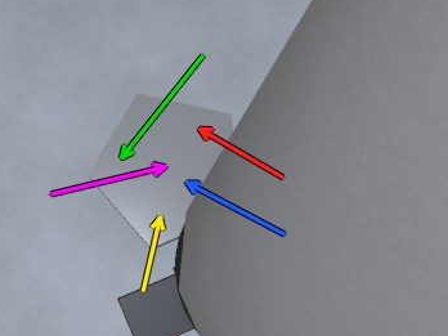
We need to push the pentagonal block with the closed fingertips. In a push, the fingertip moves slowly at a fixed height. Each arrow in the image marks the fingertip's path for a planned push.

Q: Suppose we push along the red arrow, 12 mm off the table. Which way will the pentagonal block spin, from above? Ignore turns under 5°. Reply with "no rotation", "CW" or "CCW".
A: CCW
